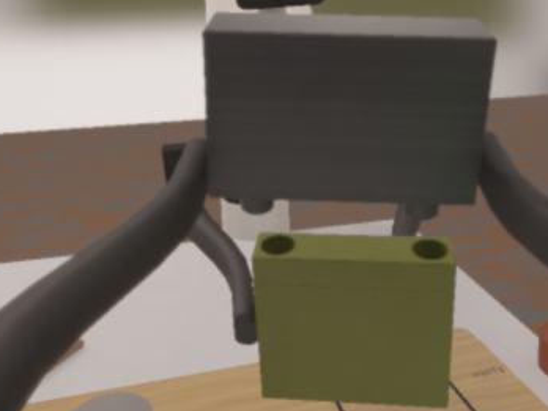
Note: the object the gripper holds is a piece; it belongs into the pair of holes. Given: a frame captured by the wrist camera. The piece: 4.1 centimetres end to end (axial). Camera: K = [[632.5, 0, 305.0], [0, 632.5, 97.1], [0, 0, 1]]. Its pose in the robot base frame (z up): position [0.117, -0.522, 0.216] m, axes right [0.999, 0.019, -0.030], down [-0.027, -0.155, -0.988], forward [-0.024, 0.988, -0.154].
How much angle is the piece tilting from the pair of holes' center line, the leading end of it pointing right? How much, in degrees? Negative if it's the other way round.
-3
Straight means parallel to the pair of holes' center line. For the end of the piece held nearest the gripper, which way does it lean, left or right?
right
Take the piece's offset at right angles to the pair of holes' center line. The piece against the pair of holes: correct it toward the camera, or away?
away
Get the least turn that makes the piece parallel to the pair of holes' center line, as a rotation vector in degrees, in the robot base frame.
[0, -3, -1]
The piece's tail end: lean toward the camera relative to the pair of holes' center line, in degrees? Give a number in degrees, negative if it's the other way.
0
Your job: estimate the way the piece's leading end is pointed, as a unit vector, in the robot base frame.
[-0.05, 0.22, -0.97]
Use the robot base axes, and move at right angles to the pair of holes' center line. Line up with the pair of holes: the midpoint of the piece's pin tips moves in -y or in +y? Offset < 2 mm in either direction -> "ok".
+y
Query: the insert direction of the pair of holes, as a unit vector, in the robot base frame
[0.00, 0.21, -0.98]
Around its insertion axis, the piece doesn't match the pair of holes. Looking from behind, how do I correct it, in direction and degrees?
Clockwise by 5°
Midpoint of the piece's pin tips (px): [339, 210]
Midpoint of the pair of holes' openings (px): [353, 247]
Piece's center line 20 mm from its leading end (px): [343, 124]
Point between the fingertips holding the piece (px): [340, 151]
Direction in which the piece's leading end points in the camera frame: [-0.02, 0.93, 0.37]
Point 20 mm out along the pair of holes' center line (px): [352, 169]
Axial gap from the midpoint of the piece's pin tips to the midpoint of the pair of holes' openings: 0.0136 m
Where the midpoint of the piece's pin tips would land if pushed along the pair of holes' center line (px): [339, 263]
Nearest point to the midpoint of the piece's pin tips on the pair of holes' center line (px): [352, 195]
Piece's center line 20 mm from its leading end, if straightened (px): [337, 123]
